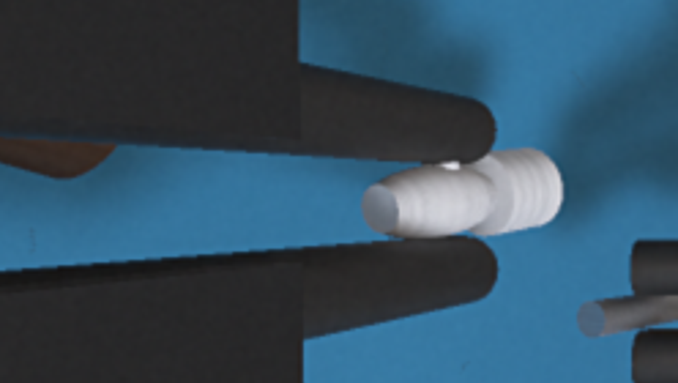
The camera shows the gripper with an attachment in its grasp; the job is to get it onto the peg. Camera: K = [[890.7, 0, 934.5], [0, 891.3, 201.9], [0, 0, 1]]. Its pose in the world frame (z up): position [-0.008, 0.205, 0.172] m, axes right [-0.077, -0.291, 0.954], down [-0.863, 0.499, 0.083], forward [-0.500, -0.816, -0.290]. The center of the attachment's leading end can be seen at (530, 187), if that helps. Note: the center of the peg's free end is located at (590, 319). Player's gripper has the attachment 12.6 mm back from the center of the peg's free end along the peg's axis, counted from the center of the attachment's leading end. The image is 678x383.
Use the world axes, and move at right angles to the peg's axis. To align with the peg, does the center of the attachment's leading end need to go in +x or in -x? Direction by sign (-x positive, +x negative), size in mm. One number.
24.7

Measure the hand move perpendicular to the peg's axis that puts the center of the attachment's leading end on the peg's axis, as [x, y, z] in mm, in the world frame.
[-24.7, 14.5, 6.1]

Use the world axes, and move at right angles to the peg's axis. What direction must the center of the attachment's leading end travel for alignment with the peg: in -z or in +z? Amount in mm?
+z, 6.1 mm

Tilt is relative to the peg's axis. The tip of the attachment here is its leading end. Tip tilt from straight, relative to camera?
5° away from the camera.

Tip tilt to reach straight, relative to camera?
5° toward the camera.

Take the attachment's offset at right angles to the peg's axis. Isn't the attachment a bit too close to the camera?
No

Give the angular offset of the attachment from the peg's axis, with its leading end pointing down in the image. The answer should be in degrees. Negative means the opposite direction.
-7

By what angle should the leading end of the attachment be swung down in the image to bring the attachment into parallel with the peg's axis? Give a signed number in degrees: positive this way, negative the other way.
7

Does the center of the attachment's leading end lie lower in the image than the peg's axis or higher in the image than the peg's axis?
higher

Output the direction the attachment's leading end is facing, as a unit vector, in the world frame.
[-0.39, -0.92, 0.01]
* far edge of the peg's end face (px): (577, 320)
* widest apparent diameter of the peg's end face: 37 px
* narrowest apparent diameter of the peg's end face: 28 px
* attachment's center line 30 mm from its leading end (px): (405, 205)
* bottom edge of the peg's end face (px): (592, 337)
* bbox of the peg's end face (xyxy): [577, 301, 604, 337]
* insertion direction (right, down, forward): [0.40, -0.01, 0.92]
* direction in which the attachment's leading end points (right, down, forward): [0.31, -0.12, 0.94]
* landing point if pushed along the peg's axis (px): (577, 187)
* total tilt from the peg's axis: 9°
